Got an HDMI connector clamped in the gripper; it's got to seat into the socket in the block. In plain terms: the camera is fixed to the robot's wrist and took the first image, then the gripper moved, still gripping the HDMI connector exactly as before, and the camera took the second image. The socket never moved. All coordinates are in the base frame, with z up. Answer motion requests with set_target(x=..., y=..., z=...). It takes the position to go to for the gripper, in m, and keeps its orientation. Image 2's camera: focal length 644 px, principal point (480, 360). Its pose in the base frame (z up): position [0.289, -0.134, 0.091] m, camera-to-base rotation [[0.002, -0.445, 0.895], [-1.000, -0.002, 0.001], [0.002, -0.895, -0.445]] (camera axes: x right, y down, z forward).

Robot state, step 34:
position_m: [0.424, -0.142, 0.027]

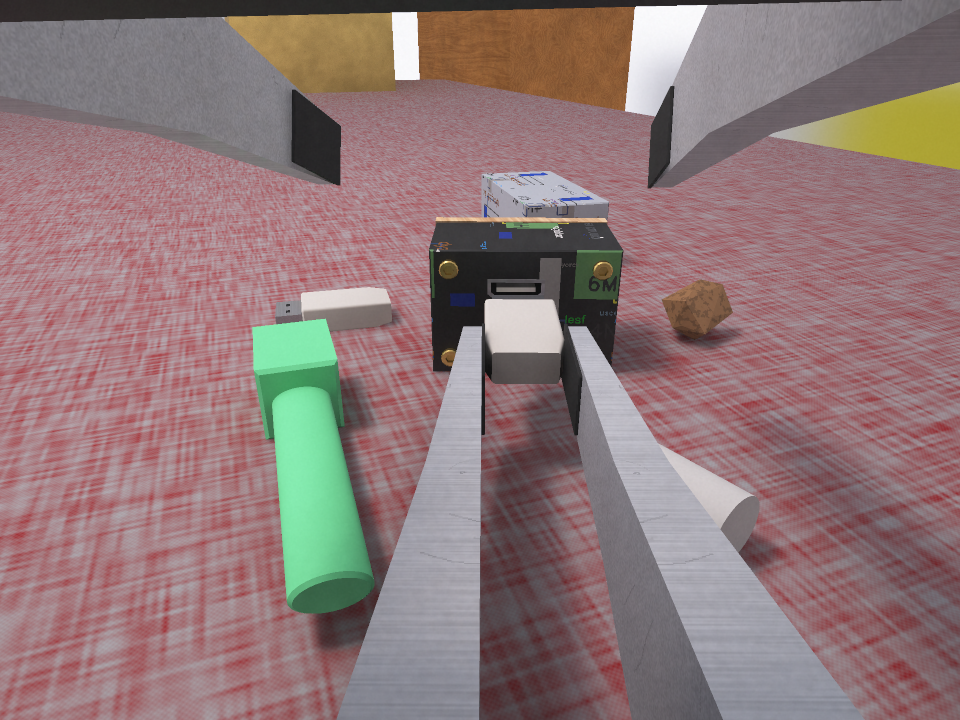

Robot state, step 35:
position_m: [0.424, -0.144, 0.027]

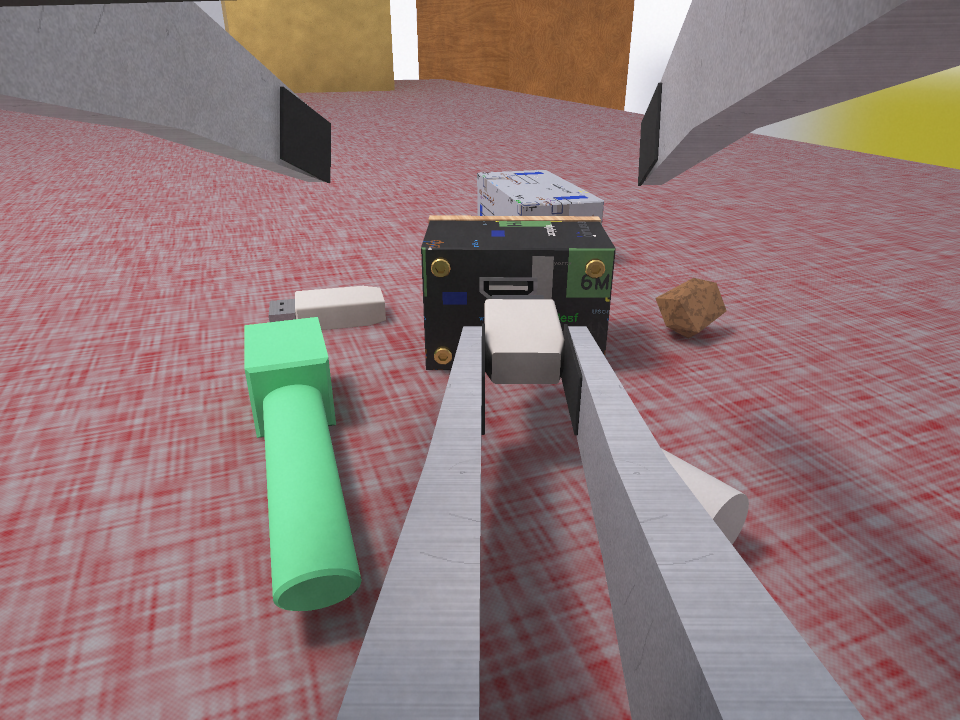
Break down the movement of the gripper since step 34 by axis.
[0.000, -0.002, 0.000]
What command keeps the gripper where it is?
set_target(x=0.424, y=-0.144, z=0.027)
